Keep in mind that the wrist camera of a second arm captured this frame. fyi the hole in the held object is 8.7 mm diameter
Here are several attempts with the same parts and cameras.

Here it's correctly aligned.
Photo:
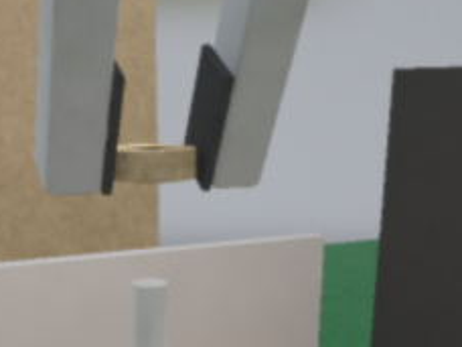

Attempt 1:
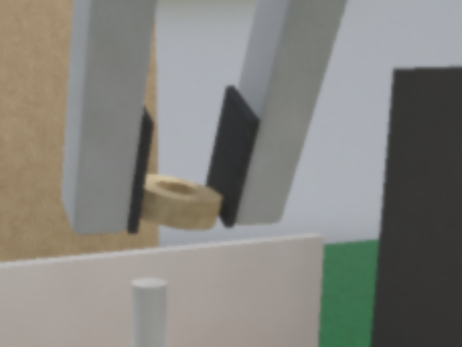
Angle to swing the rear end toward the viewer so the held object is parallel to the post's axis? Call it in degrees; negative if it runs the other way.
-5.6
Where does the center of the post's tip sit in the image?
(149,282)

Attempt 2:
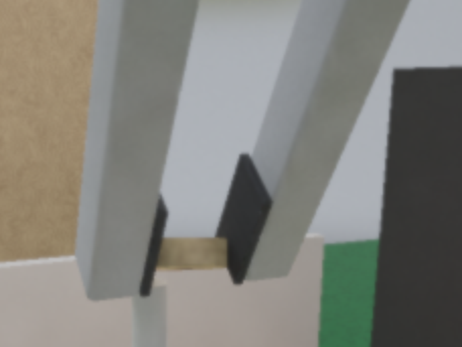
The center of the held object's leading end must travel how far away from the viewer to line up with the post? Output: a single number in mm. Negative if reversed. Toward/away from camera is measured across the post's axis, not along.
-0.5
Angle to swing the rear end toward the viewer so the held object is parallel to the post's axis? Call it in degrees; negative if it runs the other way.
15.7
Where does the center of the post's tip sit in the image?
(149,282)

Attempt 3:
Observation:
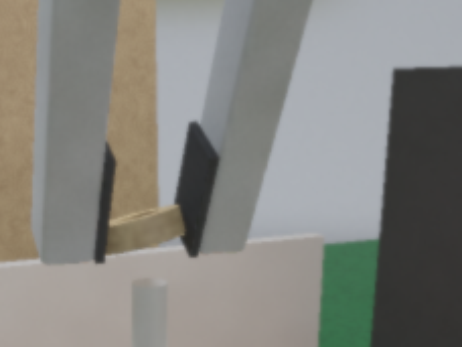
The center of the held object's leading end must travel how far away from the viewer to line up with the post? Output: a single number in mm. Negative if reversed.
-3.4
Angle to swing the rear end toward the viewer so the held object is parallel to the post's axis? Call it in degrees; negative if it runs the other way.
4.9
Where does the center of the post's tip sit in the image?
(149,282)

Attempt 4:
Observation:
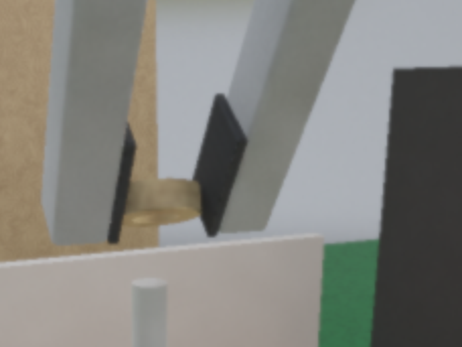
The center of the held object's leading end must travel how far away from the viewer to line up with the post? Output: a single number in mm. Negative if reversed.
3.3
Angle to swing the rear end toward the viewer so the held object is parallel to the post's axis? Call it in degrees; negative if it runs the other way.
20.0
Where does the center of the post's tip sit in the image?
(149,282)

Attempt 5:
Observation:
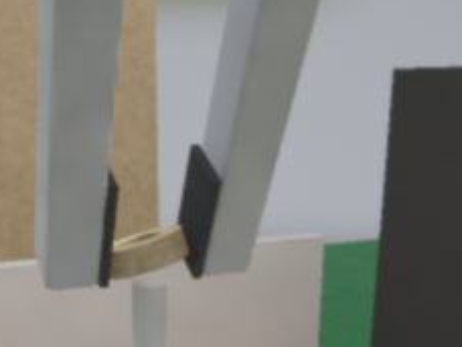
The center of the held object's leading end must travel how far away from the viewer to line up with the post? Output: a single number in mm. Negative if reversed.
-1.6
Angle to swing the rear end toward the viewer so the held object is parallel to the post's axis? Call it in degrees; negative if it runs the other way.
3.3
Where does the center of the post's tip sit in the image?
(149,282)

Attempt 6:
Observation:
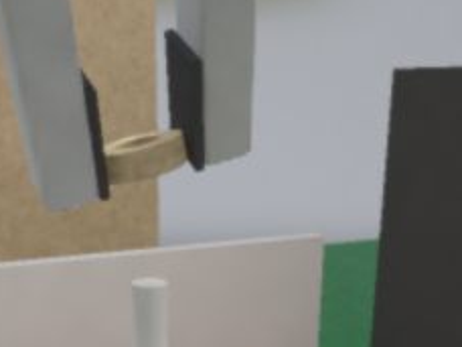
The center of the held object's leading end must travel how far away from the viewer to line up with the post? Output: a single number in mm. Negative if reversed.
-3.3
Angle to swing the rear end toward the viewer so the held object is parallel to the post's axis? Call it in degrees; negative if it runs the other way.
-5.1
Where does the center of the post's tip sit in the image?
(149,282)

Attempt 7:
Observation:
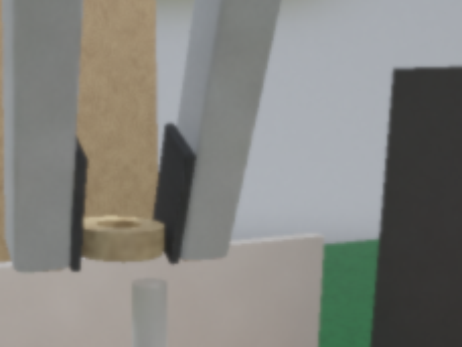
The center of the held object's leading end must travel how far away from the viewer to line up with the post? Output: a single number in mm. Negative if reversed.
2.7
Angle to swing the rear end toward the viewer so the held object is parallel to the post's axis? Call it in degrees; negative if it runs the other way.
0.4
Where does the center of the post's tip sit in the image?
(149,282)
